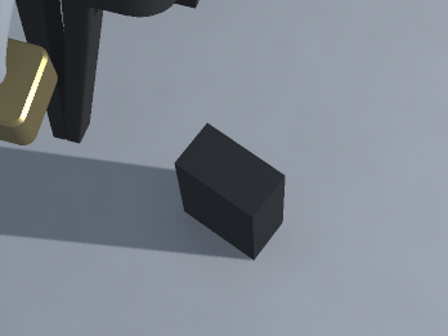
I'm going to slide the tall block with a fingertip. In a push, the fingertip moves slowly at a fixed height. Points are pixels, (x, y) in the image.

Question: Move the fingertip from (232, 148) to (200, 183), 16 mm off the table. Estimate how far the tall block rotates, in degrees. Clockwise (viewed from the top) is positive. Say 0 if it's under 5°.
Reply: -31
